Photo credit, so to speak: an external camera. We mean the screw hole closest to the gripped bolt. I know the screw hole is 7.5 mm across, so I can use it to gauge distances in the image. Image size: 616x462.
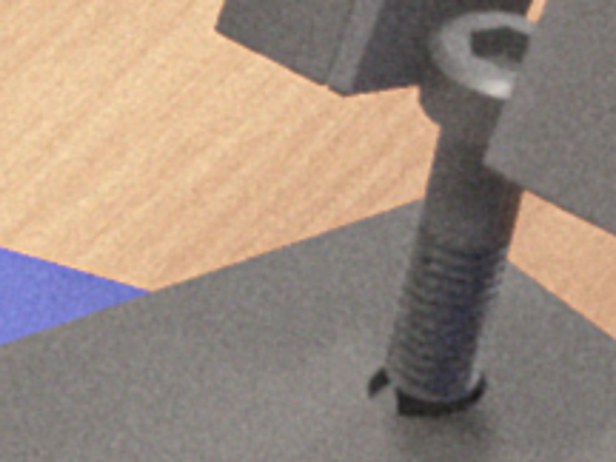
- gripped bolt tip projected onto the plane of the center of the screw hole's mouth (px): (430, 386)
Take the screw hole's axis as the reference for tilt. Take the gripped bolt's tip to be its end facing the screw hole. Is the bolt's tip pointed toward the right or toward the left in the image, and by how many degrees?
Toward the left, 13°
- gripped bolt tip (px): (429, 376)
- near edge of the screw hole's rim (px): (428, 418)
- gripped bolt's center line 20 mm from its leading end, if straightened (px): (416, 88)
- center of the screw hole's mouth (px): (427, 385)
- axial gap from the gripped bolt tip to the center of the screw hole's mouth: 0.8 mm
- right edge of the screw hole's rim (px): (487, 382)
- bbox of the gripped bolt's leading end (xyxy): [384, 348, 475, 403]
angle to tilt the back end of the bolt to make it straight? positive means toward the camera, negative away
-4°
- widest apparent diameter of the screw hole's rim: 120 px
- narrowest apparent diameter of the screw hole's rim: 63 px
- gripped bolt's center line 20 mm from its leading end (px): (495, 103)
